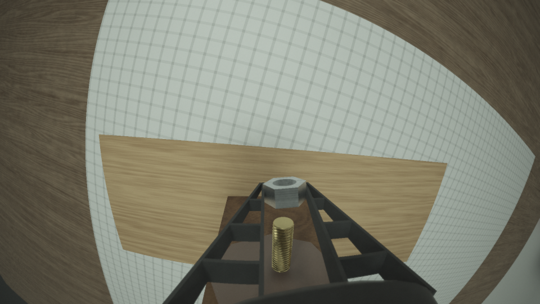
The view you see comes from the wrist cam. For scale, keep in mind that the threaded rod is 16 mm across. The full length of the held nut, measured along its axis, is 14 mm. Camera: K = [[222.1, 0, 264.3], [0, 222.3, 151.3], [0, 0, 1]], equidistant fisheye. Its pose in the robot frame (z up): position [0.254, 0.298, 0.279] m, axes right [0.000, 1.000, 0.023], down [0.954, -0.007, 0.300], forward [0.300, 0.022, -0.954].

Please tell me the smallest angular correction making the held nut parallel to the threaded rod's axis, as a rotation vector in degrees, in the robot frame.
[0, 8, -4]
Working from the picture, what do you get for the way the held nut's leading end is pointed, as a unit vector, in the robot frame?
[0.99, 0.08, 0.15]
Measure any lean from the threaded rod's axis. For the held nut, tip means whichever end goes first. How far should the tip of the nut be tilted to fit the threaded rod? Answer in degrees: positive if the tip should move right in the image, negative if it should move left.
-5°
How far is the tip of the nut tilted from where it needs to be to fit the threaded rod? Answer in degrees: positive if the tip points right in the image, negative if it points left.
+5°
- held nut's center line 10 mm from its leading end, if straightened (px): (286, 188)
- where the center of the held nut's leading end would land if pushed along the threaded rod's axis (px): (284, 222)
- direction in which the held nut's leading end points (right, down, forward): [0.08, 0.98, 0.16]
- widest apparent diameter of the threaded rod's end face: 20 px
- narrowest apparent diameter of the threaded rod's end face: 11 px
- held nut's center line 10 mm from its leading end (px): (284, 187)
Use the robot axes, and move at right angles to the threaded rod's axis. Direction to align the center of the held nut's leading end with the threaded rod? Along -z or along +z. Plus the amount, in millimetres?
-z, 0.5 mm
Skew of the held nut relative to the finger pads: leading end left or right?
right
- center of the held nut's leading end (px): (285, 200)
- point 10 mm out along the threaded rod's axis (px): (283, 211)
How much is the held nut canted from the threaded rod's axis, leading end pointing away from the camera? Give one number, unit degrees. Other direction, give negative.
-8
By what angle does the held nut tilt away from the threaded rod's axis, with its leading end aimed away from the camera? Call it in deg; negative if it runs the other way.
-8
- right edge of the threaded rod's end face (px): (293, 222)
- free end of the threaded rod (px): (283, 222)
